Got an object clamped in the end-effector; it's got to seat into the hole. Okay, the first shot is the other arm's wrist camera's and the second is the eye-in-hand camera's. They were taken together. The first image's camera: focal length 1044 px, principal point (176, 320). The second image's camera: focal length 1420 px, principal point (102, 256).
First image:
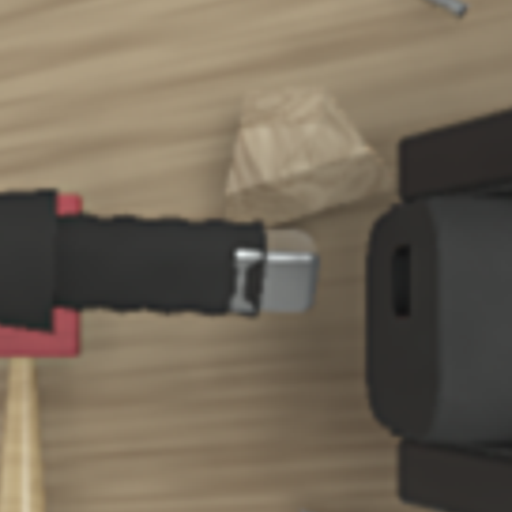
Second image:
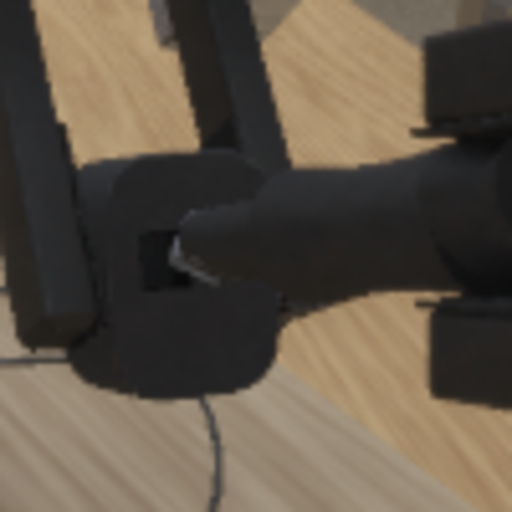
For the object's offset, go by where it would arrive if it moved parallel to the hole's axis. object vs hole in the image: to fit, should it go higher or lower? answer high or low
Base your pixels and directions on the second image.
low
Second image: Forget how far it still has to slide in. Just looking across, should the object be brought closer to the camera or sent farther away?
farther away
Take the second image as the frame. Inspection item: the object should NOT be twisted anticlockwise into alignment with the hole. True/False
False
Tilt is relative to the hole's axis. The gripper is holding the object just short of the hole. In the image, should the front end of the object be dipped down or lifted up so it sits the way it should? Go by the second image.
up
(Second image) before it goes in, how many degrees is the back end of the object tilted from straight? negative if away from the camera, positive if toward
+2.3°
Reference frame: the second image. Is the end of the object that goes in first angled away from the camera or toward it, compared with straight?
away
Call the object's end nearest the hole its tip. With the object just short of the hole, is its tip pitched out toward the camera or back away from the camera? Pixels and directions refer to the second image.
Back away from the camera
